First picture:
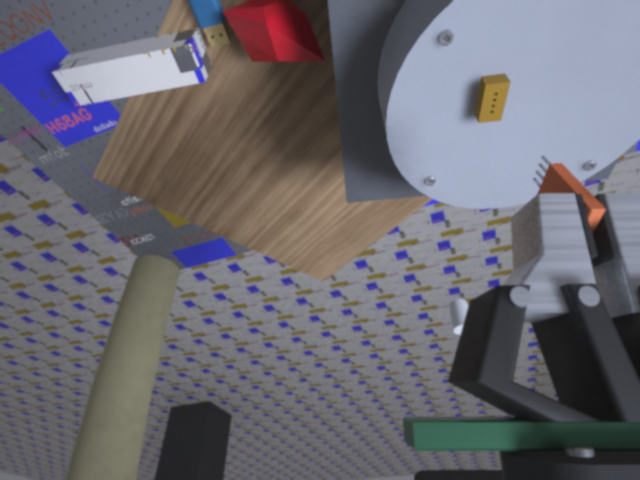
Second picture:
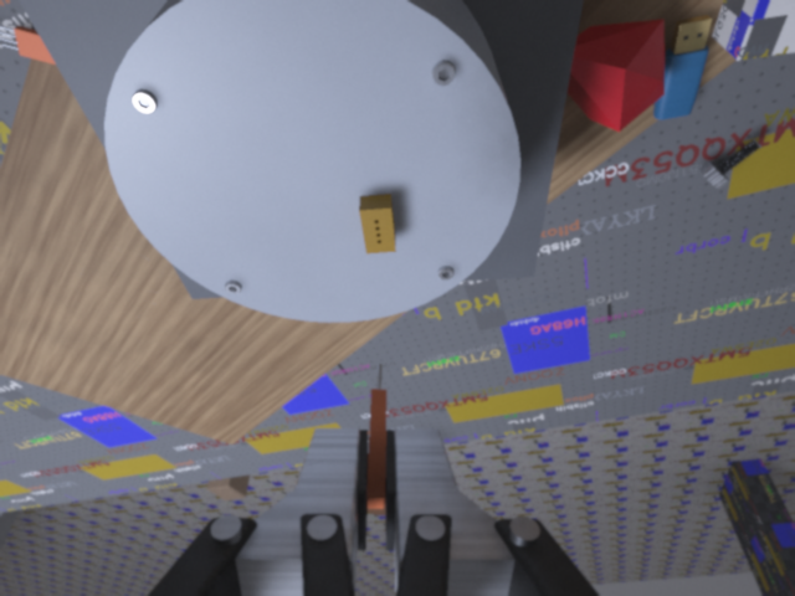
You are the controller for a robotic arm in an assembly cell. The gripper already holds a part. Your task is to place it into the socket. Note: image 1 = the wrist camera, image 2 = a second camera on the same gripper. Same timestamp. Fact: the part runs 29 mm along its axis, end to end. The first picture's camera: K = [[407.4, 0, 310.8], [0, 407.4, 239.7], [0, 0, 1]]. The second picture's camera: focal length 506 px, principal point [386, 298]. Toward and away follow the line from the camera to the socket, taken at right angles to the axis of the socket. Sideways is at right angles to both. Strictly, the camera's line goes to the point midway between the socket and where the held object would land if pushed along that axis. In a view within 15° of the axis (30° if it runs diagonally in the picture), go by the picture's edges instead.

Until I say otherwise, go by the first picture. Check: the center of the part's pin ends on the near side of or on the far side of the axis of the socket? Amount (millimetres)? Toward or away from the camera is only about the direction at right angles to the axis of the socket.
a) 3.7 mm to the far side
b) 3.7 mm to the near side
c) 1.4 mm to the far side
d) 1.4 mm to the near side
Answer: b
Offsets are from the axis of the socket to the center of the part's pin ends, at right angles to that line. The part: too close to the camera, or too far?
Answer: Too close
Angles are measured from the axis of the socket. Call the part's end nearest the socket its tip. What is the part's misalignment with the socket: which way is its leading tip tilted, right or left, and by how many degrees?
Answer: Left, 6.0 degrees
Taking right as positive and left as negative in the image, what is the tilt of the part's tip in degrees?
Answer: -6.0°
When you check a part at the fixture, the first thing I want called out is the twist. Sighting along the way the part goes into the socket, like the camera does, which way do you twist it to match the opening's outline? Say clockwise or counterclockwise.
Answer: counterclockwise
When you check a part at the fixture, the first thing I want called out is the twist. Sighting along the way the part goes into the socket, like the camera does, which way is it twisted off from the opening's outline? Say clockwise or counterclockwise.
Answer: clockwise
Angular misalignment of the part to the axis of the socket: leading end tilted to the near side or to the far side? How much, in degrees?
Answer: Far side, 5.6 degrees
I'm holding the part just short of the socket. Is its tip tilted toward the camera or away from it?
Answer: Away from the camera.
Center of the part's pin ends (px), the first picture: [538, 167]
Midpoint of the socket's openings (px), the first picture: [493, 103]
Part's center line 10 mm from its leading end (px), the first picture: [553, 185]
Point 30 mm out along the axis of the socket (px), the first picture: [519, 149]
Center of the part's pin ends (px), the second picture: [379, 371]
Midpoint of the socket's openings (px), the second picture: [378, 232]
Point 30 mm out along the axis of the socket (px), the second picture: [377, 311]
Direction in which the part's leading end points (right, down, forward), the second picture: [0.02, -0.84, 0.55]
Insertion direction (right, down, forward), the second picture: [0.00, -0.75, 0.66]
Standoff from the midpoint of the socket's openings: 45.1 mm
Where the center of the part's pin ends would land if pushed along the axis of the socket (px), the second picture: [380, 242]
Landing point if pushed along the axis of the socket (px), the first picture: [495, 93]
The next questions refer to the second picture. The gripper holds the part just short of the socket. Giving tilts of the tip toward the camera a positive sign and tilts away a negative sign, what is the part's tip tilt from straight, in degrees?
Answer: +8.1°
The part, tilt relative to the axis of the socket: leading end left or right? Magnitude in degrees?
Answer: Right, 1.1 degrees
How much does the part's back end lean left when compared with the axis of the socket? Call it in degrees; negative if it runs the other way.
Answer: 1.1
